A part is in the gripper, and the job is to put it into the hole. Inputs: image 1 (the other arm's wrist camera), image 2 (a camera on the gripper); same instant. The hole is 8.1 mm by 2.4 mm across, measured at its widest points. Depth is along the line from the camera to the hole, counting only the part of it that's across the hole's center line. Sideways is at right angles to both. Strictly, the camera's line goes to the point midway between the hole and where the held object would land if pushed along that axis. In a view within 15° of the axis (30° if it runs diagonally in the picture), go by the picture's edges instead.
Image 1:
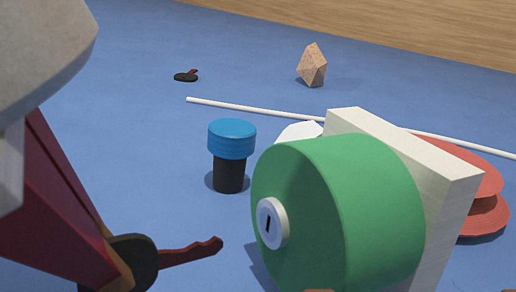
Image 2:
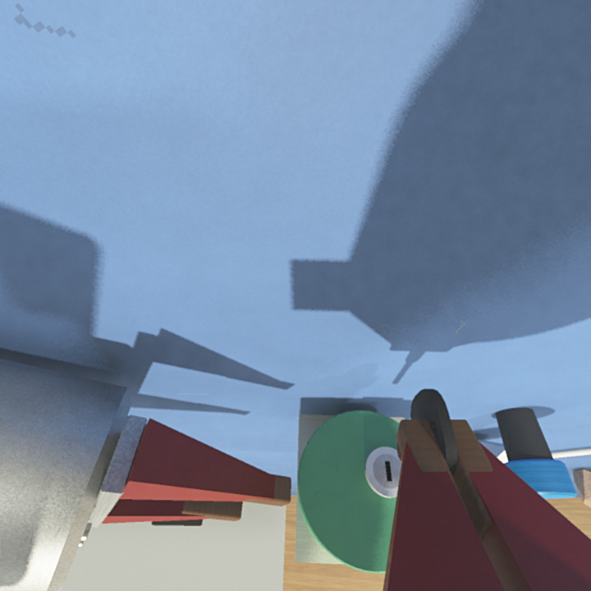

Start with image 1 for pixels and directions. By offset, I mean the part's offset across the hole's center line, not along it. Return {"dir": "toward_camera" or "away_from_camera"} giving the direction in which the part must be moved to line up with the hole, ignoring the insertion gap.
{"dir": "toward_camera"}
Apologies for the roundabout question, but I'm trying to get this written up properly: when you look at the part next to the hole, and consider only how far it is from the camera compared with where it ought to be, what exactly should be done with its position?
Move it closer to the camera
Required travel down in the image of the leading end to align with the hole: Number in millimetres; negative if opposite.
-3
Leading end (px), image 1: (222, 242)
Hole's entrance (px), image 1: (268, 224)
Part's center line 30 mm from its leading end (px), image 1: (140, 264)
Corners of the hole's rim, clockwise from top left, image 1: (267, 213), (270, 217), (268, 234), (265, 230)
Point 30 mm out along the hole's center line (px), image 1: (195, 242)
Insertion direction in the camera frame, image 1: [0.88, -0.12, 0.47]
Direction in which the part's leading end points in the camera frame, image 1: [0.88, -0.12, 0.47]
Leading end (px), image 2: (400, 453)
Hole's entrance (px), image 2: (388, 471)
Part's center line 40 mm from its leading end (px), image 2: (433, 431)
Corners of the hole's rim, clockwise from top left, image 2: (384, 460), (389, 461), (392, 481), (387, 481)
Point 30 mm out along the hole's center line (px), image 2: (407, 460)
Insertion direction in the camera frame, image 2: [0.00, 0.57, 0.82]
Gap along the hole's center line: 19 mm
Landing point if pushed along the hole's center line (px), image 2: (389, 460)
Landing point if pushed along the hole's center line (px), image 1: (265, 231)
